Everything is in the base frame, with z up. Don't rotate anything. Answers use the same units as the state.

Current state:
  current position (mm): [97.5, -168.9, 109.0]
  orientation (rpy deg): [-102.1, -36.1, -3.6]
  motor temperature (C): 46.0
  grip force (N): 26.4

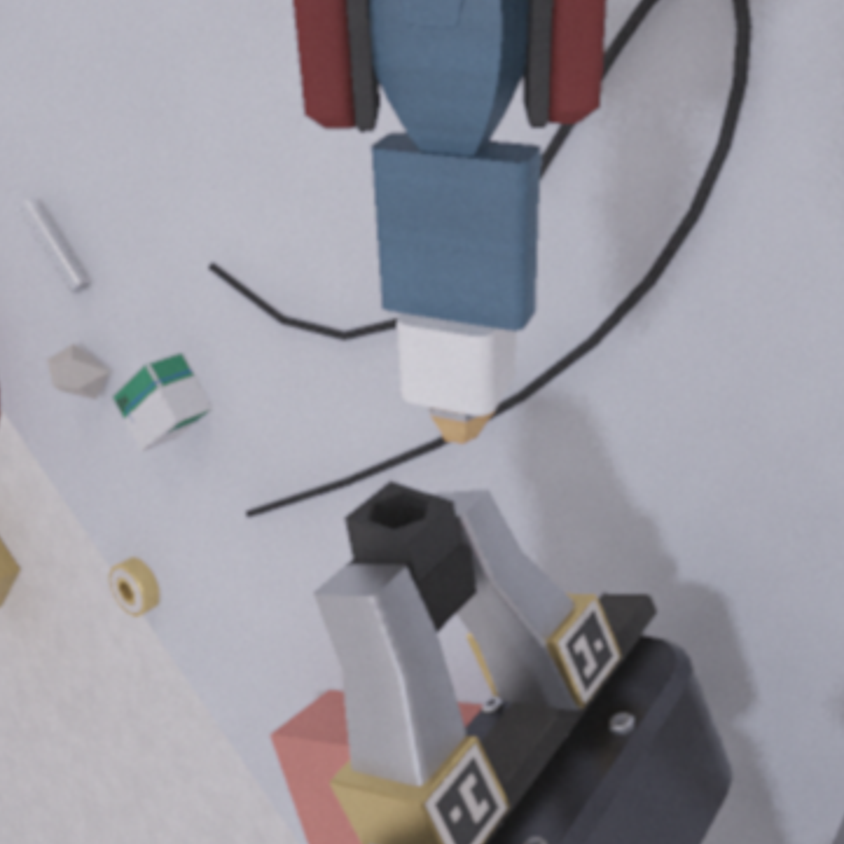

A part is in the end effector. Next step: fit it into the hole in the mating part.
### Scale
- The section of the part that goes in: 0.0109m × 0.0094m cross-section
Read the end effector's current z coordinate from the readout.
109.0 mm
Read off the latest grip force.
26.4 N
